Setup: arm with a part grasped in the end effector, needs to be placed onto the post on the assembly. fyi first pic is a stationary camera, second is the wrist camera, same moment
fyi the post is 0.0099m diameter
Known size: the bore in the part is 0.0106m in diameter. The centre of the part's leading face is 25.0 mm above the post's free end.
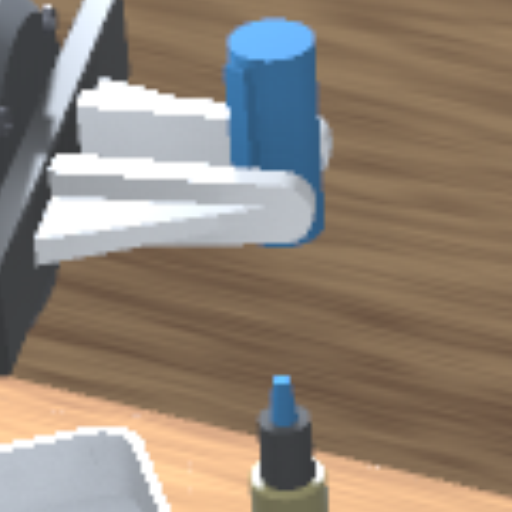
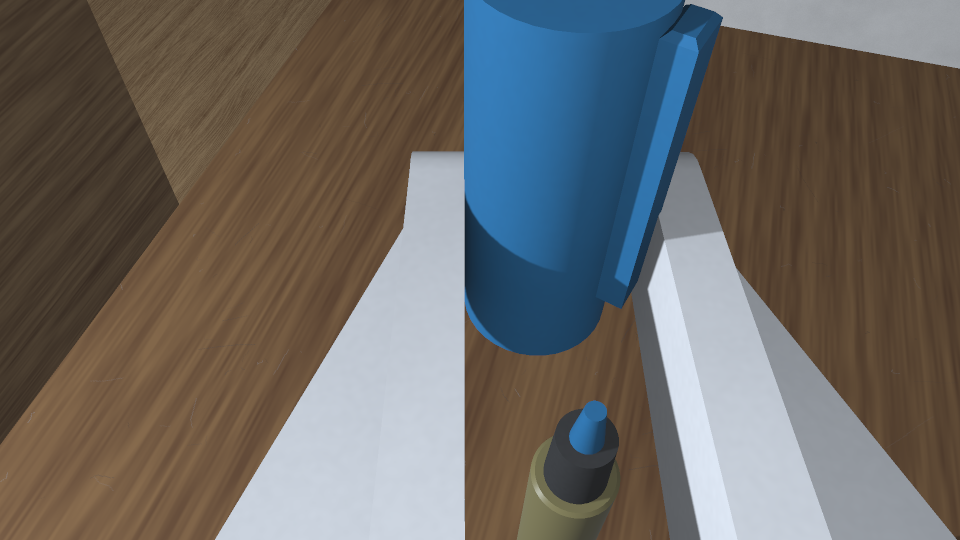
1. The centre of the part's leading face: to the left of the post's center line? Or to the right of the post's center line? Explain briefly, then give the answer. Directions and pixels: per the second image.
Bottom at x=533, y=297, post at x=595, y=410
Gap along the axis ≈ 25.0 mm
Pushed straight on, it lands at x=518, y=409
Its miss has a component of 75.8 px to the left
Scale that way ≈ 7.82 px/mm
Offset = 75.8 / 7.82 = 9.7 mm
Answer: Left

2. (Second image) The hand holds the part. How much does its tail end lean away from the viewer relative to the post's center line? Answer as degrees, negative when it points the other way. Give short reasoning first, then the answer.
Bottom at x=533, y=297
30 mm back along its center line: x=565, y=46
If it were straight, that would be at x=567, y=46
The difference has a component of 0.8 px toward the viewer
At about 8.82 px/mm, that's 0.8 / 8.82 = 0.1 mm
Its tail end leans asin(0.1 / 30) = 0° that way
Answer: 0
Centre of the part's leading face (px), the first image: x=283, y=226
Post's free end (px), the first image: x=281, y=380
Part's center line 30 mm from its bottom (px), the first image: x=273, y=71
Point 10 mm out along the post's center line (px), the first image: x=278, y=332
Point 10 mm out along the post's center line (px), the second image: x=608, y=372
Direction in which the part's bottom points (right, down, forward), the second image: [-0.02, 0.61, 0.79]
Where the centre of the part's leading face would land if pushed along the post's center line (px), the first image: x=291, y=347
